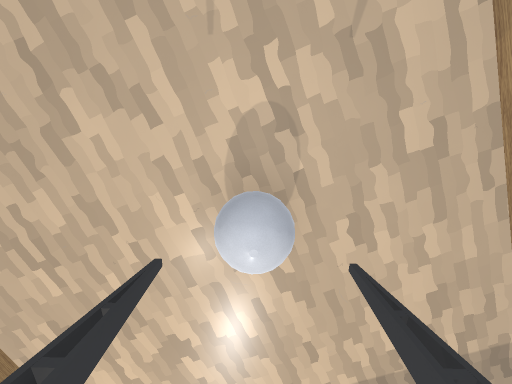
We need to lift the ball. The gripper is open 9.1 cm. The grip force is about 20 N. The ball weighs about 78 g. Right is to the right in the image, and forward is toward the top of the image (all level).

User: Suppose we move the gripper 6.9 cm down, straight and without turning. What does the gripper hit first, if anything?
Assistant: Nothing
